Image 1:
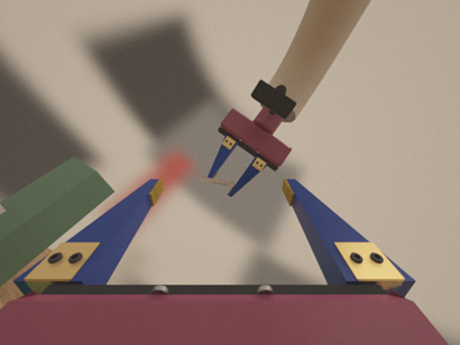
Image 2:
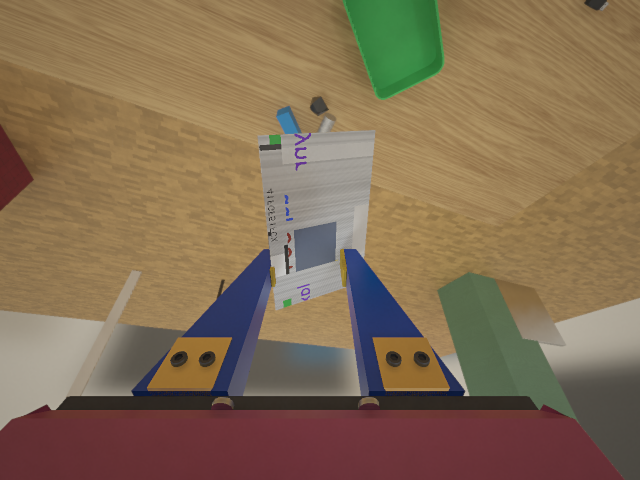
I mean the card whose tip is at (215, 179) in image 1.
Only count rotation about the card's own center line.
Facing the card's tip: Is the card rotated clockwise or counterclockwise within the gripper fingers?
Counterclockwise

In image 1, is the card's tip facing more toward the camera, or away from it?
Toward

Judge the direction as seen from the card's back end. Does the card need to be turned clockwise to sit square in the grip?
No
